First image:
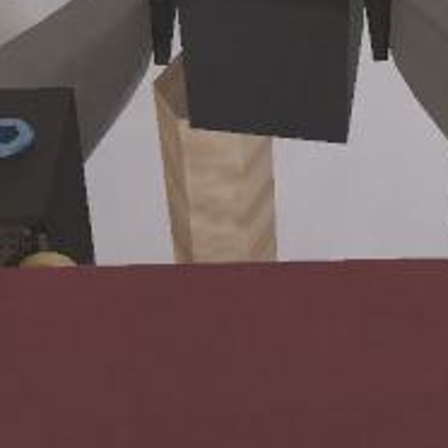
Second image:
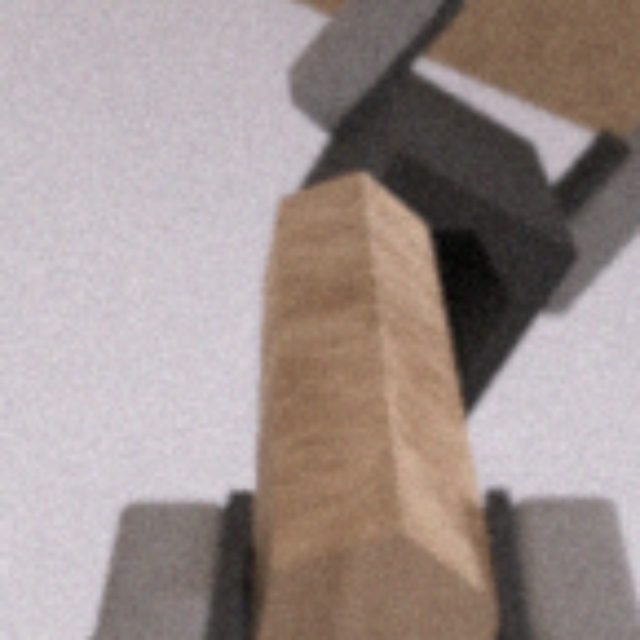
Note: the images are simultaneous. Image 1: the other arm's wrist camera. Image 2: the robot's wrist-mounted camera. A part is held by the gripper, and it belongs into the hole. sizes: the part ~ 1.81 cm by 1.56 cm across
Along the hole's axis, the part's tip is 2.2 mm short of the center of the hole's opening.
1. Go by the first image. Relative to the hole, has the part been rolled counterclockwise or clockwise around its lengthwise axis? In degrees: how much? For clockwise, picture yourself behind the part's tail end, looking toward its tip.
20° counterclockwise

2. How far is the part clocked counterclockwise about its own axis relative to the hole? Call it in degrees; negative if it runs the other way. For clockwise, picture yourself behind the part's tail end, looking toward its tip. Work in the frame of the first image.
20

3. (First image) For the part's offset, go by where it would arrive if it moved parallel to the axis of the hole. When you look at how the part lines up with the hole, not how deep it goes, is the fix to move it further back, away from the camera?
No

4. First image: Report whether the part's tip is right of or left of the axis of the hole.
Left

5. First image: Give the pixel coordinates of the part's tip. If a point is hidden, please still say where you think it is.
(210, 80)

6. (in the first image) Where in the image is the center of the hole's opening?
(281, 74)

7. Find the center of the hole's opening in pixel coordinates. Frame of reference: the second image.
(428, 299)

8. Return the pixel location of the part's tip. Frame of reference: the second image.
(344, 252)

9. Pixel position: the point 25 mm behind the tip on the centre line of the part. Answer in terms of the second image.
(351, 340)

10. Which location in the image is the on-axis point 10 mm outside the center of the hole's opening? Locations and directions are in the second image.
(434, 333)

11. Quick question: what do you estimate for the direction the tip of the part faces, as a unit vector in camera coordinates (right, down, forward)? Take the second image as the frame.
[-0.06, -0.41, 0.91]

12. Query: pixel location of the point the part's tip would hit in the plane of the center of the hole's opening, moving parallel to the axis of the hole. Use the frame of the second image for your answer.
(344, 245)

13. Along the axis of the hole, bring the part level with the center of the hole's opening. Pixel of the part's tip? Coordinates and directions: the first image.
(210, 70)
